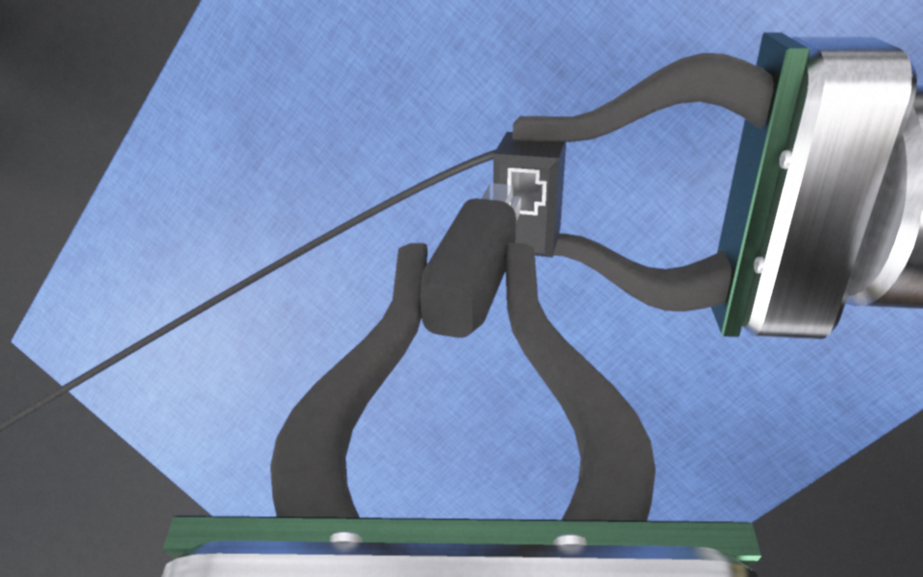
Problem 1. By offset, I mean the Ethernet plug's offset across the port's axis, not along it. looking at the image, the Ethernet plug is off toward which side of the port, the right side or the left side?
the left side

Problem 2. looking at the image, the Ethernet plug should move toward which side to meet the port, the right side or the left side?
the right side

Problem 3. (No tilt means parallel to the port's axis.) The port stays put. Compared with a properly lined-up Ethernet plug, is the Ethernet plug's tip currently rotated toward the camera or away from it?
The tip is rotated 3° toward the camera.

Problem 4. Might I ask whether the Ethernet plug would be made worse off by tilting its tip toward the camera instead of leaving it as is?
Yes

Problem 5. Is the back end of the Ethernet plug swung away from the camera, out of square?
Yes
